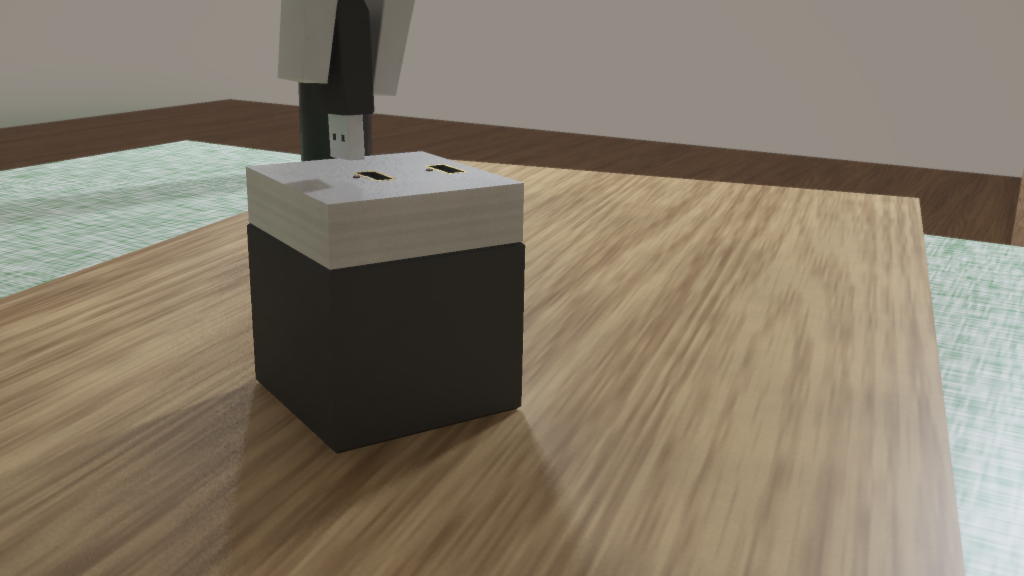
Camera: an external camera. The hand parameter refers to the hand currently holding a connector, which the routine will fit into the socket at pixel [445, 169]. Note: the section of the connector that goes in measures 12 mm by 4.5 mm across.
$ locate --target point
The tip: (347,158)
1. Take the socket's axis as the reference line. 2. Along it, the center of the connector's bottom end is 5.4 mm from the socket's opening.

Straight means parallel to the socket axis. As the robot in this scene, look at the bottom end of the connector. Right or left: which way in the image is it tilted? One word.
right
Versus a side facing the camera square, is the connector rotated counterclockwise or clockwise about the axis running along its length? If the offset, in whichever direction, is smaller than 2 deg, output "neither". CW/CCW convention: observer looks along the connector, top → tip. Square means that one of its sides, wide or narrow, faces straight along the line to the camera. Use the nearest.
counterclockwise
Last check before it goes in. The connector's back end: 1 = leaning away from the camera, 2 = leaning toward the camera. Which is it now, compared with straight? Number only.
1
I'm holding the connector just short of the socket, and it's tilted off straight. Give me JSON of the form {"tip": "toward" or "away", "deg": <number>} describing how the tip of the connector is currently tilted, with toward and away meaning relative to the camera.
{"tip": "toward", "deg": 3}
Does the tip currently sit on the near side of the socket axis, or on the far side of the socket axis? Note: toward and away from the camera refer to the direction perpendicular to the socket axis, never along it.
near side
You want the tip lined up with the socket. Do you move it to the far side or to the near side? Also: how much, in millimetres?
far side, 13.1 mm
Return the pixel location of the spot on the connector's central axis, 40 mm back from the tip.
(338,4)
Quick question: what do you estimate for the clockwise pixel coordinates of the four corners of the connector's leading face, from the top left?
(330,157), (345,155), (365,159), (349,160)
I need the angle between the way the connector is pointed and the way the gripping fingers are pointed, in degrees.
12 deg
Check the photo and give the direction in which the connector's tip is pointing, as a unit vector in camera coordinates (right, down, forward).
[0.02, 0.97, 0.24]
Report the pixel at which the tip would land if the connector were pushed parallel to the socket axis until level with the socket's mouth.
(348,177)
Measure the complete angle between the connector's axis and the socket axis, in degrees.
4 deg
